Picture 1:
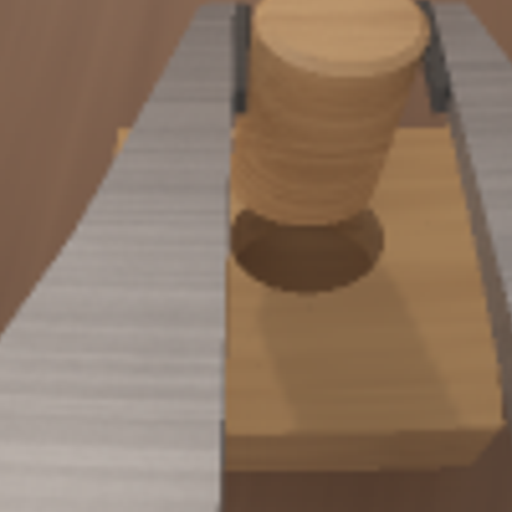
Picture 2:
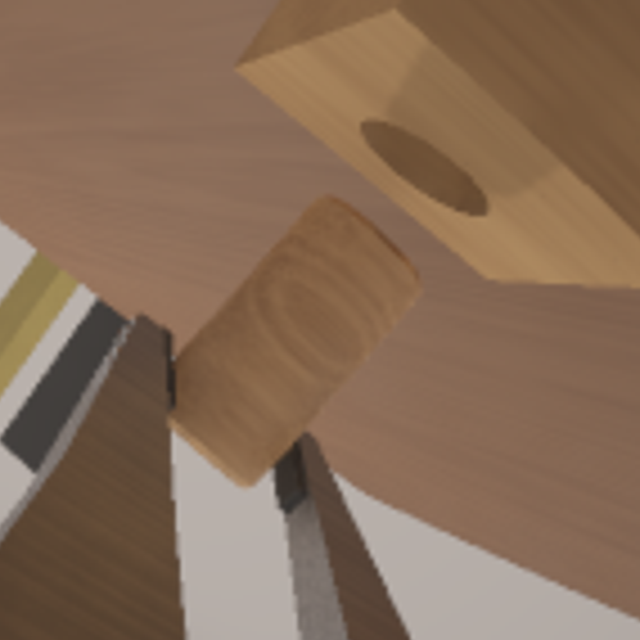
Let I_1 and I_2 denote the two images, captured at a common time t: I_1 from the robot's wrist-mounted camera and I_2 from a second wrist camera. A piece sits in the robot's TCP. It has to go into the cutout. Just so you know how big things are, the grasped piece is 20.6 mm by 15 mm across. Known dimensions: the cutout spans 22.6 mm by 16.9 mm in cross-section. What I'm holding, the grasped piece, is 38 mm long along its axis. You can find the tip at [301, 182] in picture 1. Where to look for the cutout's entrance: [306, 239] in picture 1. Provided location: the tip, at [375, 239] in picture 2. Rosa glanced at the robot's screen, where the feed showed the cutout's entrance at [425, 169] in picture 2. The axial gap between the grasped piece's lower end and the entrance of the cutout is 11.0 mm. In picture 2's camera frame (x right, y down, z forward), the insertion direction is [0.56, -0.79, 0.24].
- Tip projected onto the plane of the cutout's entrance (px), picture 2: [414, 175]
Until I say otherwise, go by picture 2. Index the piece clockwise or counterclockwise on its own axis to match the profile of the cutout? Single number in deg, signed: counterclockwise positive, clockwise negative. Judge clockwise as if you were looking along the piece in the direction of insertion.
0.0
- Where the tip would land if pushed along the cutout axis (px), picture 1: [298, 212]
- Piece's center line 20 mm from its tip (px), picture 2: [281, 348]
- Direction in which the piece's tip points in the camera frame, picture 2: [0.67, -0.73, 0.14]
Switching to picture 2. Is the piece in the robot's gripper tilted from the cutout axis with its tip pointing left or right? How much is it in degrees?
8.4° right
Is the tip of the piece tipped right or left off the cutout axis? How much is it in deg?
8.4° right
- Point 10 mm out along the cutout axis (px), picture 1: [309, 214]
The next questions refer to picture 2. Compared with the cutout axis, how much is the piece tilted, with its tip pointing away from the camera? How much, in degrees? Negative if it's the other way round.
-4.0
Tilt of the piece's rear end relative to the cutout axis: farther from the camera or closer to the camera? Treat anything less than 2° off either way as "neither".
Farther
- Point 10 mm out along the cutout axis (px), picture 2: [389, 228]
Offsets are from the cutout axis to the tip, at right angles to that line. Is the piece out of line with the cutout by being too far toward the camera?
No
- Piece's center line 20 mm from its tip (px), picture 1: [322, 104]
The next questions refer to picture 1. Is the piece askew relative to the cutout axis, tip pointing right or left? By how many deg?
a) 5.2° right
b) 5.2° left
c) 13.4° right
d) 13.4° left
b
